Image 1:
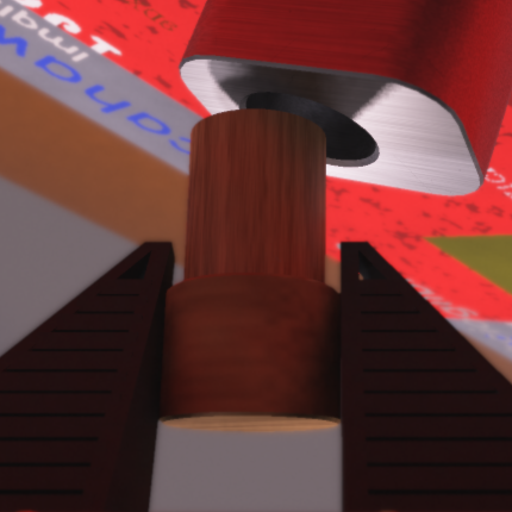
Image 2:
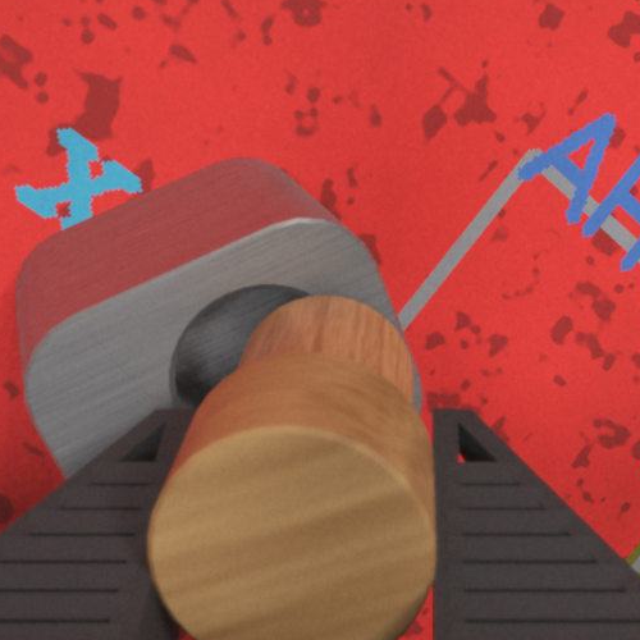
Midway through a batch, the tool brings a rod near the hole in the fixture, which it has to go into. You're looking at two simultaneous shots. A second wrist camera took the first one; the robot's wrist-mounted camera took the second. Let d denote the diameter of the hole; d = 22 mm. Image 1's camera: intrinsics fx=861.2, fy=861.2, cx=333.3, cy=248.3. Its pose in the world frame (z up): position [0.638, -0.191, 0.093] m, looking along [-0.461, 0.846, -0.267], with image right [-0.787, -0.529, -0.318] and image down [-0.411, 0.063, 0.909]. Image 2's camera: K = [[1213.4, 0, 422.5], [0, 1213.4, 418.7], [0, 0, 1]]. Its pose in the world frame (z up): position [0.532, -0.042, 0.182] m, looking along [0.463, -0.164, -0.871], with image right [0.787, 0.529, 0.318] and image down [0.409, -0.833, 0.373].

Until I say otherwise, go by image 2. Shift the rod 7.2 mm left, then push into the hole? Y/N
No. Tilt the rod's back end 19° right, pivoting on its leading end. Then make that move, and slide it straight in.
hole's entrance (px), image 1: x=308, y=132
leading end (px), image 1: x=258, y=138
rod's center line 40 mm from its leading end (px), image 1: x=252, y=390
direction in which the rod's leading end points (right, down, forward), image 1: [0.00, -0.96, 0.29]
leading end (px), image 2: x=327, y=377
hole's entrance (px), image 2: x=264, y=375
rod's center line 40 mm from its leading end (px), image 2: x=296, y=533
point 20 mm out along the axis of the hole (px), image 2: x=301, y=436
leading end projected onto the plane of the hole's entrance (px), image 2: x=320, y=368
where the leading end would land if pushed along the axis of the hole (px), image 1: x=266, y=119
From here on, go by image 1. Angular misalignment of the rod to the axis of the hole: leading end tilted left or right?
left
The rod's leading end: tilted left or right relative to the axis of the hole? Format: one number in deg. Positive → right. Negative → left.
-18
